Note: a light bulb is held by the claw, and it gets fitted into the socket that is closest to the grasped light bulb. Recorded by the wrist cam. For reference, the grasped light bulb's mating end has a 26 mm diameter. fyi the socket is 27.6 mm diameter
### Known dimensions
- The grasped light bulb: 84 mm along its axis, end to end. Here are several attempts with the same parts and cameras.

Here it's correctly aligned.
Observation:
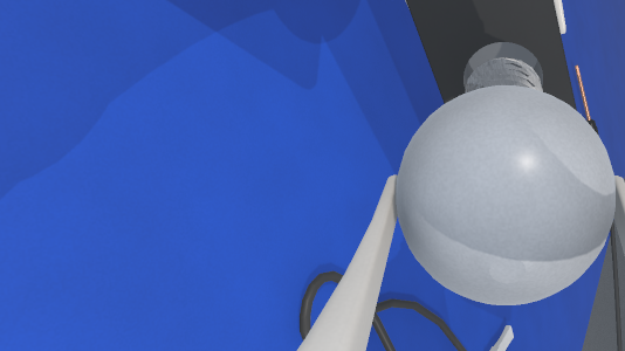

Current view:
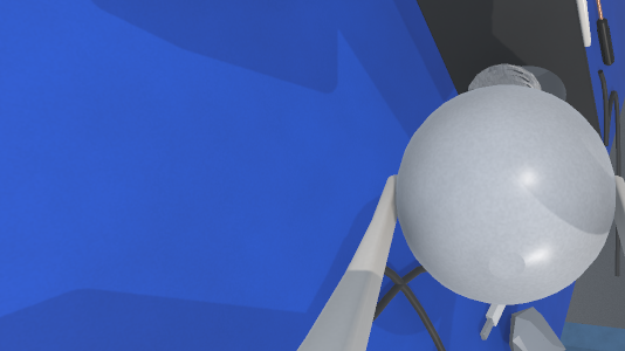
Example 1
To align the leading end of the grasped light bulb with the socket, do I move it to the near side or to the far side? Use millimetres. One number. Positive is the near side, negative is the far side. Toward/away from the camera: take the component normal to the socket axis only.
-5.0
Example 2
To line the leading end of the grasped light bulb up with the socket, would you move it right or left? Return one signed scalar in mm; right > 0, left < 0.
7.5
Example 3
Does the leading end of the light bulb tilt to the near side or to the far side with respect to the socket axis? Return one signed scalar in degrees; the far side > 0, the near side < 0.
19

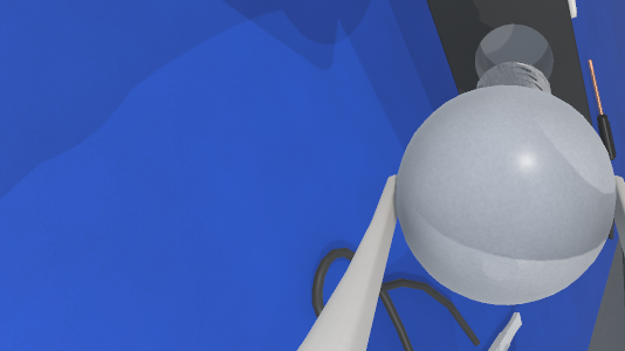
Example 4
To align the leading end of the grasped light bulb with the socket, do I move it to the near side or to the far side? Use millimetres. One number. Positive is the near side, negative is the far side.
5.2
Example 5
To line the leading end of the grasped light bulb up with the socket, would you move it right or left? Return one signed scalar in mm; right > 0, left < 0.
0.2
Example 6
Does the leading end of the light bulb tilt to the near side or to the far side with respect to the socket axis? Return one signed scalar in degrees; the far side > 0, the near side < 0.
2

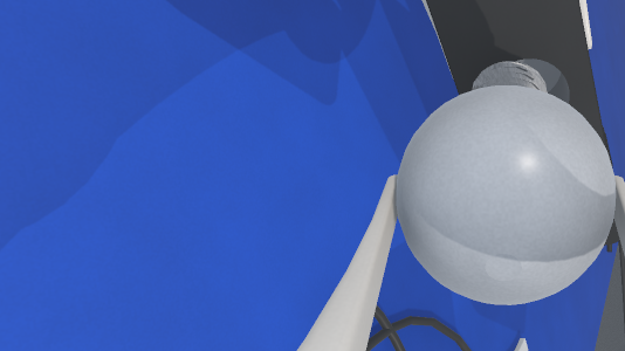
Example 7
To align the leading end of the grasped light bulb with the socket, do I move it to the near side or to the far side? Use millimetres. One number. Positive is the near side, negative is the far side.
-2.3
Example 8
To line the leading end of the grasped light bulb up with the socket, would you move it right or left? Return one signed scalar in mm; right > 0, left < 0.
6.5
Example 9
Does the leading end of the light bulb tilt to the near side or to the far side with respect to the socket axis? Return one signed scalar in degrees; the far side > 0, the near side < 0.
2

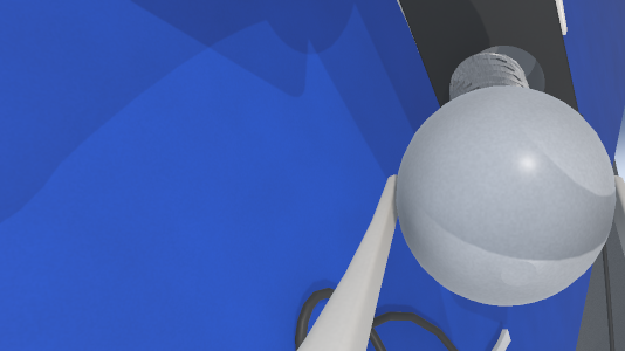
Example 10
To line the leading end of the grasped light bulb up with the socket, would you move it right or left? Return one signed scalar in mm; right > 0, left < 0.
5.1
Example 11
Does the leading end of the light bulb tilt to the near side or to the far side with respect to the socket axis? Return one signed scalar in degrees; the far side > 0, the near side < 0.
-1

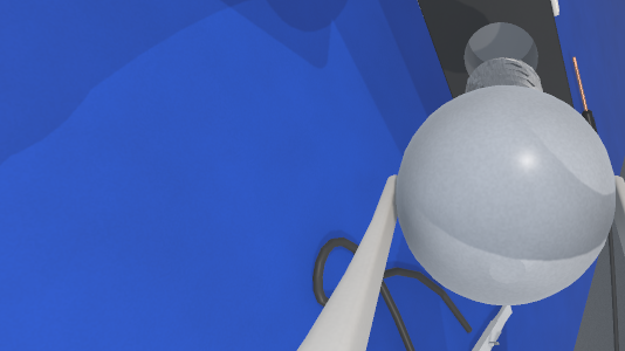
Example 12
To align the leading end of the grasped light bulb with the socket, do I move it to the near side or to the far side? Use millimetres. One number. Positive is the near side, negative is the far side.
0.4
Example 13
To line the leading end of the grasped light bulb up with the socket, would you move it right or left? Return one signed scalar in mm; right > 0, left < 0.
-0.6
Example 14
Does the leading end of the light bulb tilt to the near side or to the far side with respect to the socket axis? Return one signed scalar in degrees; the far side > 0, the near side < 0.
0

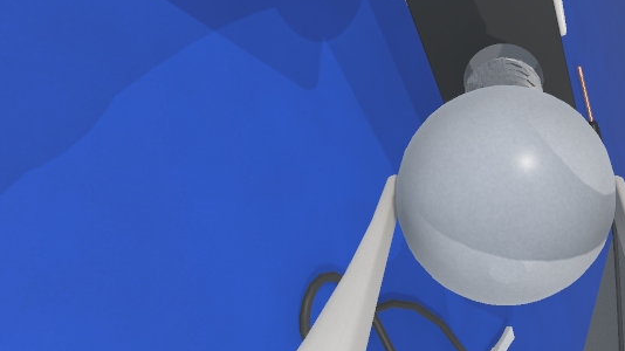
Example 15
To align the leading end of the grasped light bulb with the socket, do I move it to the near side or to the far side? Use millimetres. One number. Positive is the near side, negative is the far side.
-0.5
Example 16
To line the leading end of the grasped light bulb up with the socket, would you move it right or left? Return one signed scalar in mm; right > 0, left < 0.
0.0
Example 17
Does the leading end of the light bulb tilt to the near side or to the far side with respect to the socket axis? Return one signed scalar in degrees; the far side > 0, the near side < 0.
0

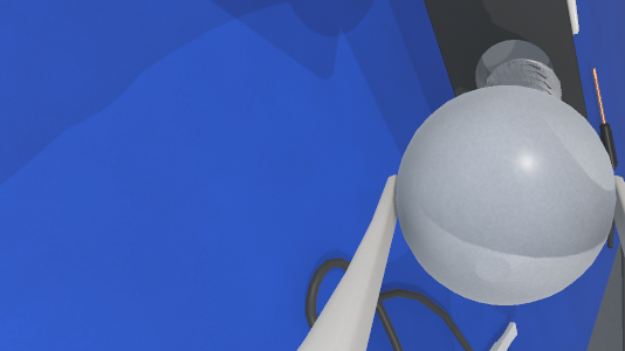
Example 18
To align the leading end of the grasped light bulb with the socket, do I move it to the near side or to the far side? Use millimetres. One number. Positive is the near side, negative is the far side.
-0.2
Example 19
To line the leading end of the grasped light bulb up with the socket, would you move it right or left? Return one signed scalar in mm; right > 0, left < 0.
-3.1
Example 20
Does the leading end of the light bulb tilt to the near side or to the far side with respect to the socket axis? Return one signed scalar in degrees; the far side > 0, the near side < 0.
0
